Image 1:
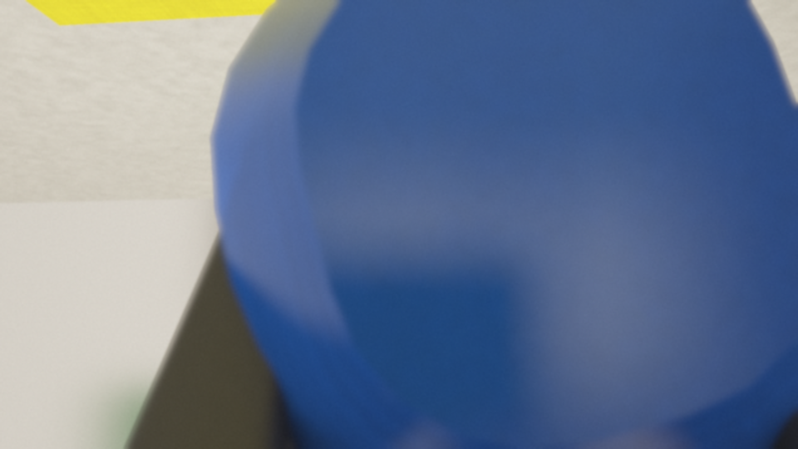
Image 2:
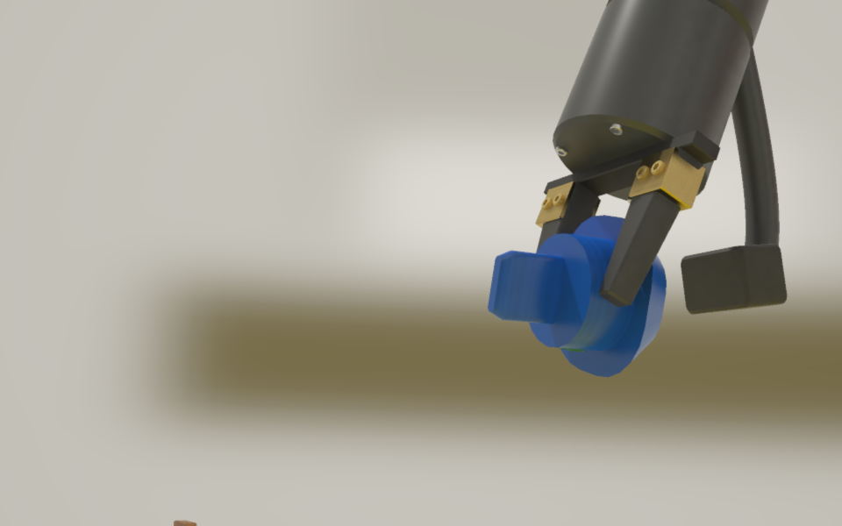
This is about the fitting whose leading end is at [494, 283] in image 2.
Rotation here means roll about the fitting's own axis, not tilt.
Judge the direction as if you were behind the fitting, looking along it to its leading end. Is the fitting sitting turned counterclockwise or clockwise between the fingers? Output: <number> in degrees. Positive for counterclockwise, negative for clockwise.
+15.1
